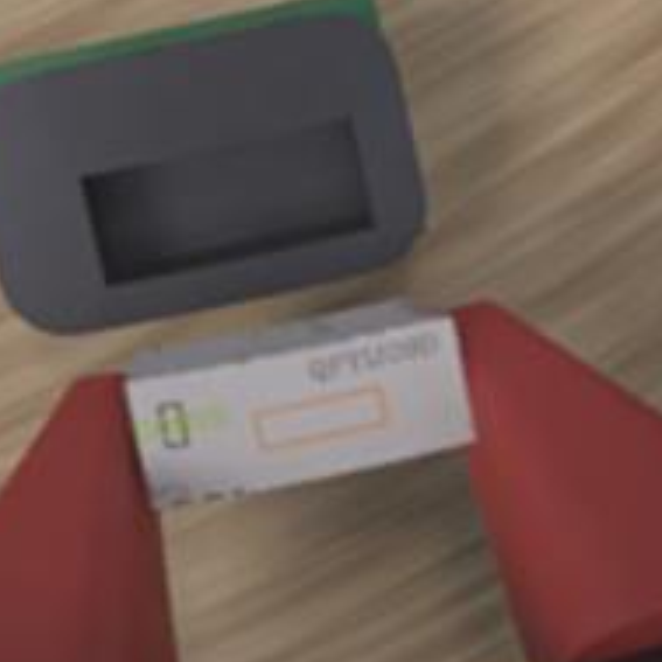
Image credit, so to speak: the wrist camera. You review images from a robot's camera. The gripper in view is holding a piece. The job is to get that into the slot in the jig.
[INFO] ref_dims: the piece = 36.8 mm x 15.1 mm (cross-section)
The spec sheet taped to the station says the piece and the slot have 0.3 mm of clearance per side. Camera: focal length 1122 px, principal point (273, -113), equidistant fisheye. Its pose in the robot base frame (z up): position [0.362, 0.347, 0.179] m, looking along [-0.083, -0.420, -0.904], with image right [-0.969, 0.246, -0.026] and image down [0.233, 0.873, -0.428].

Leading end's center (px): (284, 380)
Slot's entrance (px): (228, 204)
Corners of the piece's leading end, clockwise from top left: (135, 351), (408, 296), (429, 402), (158, 459)
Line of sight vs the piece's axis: 11°
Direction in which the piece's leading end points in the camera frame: [-0.08, 0.27, 0.96]
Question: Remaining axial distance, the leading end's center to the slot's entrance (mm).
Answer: Hard to tell when looking along the axis: probably 0 to 14 mm. A look from the side would settle it.
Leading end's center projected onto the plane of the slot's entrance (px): (281, 367)
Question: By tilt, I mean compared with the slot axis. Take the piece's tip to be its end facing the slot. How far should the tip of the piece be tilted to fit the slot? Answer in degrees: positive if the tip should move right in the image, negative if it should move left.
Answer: +2°
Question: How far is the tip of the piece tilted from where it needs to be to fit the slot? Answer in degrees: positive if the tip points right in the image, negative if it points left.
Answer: -2°
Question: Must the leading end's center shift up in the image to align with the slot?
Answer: Yes
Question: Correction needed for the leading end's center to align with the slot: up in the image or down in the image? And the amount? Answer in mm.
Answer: 23 mm up
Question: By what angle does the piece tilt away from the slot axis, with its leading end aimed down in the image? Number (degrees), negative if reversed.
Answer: +9
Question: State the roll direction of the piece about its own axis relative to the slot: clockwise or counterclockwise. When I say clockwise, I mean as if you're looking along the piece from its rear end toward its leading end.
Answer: Clockwise
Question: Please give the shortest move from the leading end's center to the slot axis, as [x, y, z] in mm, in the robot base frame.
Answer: [1.4, -22.9, 8.0]
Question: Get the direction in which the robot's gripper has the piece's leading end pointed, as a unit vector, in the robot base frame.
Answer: [0.06, -0.19, -0.98]
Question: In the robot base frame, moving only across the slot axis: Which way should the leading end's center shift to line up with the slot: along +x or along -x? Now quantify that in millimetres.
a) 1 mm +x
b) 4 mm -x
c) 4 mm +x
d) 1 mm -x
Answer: a
